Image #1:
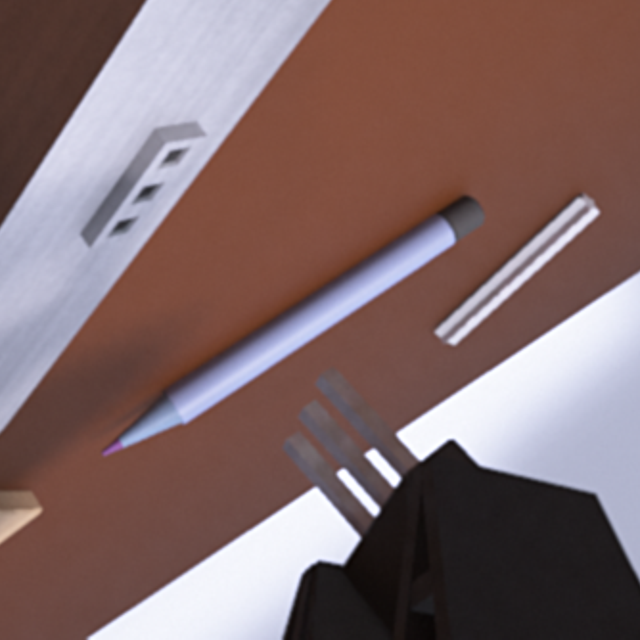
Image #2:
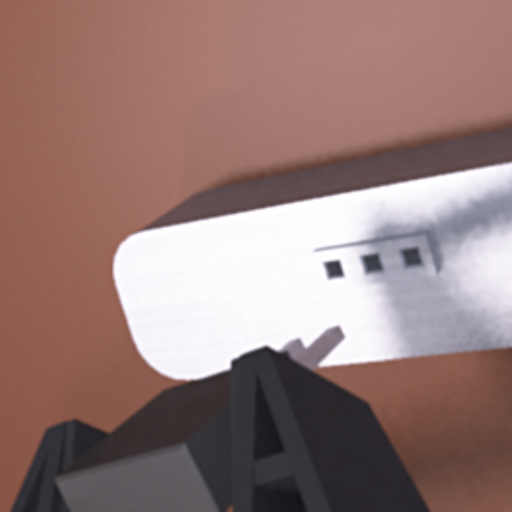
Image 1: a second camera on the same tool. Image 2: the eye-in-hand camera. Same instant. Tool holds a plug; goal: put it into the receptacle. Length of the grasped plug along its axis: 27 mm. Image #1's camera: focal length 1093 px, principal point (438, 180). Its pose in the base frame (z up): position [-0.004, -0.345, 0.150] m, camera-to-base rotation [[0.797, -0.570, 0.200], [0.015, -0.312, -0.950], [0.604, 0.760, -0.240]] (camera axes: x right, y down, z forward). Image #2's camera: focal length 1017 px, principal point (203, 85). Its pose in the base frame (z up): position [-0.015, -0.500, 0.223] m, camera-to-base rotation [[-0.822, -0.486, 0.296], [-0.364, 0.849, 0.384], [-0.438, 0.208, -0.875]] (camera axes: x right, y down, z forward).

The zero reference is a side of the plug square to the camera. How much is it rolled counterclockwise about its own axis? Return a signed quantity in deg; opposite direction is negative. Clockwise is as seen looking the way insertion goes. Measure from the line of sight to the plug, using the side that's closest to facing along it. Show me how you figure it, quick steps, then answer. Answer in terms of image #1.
Across its tip, its midline runs from (300, 412) to (313, 404)
Square to the camera, that would run from (300, 414) to (313, 402)
So it's rolled about 35° clockwise
Final answer: -35
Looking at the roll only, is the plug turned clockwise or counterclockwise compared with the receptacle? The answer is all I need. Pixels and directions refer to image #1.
Counterclockwise
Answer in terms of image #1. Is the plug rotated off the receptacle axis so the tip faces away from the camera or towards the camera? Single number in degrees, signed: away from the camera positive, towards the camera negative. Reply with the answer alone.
6
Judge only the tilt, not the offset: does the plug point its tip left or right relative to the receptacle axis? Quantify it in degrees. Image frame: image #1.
6° left
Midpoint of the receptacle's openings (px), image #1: (147, 193)
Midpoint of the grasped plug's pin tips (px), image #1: (306, 408)
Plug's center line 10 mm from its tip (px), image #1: (383, 494)
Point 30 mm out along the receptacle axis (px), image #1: (337, 461)
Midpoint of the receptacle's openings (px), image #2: (371, 264)
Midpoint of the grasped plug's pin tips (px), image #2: (298, 345)
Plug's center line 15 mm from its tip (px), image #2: (216, 419)
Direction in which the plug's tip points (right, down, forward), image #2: [0.56, -0.24, 0.79]
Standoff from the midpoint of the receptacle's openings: 24.7 mm
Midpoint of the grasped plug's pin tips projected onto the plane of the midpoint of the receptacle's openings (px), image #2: (370, 258)
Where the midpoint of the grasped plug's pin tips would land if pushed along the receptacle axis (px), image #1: (153, 192)
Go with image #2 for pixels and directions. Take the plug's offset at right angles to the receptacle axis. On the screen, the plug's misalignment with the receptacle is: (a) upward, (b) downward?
(a) upward
